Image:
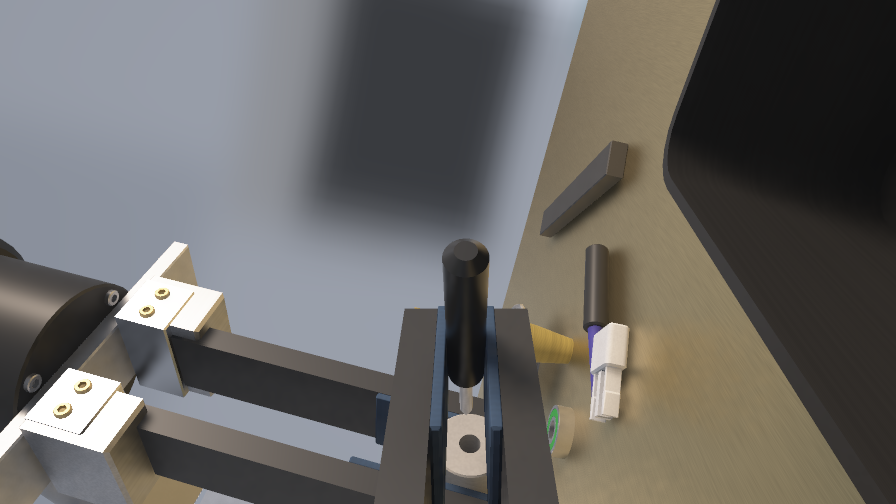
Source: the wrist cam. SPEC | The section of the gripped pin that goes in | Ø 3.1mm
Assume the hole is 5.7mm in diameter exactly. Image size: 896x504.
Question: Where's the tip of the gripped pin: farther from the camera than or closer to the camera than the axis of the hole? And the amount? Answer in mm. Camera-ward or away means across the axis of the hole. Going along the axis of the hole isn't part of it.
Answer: Farther, 1.9 mm
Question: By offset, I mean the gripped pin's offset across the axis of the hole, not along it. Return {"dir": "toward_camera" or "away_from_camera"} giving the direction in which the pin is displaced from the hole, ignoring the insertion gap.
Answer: {"dir": "away_from_camera"}
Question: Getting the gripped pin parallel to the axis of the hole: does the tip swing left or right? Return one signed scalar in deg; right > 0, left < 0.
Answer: -2.0
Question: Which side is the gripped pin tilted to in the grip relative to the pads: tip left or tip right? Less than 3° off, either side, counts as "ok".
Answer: ok
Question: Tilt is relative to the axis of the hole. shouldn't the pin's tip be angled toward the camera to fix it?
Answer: yes
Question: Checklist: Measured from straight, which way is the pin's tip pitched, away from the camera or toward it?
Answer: The tip is pitched 14.1° away from the camera.
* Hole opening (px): (469, 443)
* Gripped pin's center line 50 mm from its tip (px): (465, 316)
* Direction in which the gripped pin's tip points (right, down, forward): [0.02, 0.58, 0.81]
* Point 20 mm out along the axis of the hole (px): (474, 396)
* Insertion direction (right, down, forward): [-0.04, 0.76, 0.65]
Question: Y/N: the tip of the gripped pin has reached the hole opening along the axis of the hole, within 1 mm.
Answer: No
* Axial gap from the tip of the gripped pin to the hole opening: 9.9 mm
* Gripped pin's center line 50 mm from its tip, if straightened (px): (479, 269)
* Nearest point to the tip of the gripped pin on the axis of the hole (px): (472, 421)
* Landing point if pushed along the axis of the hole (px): (464, 436)
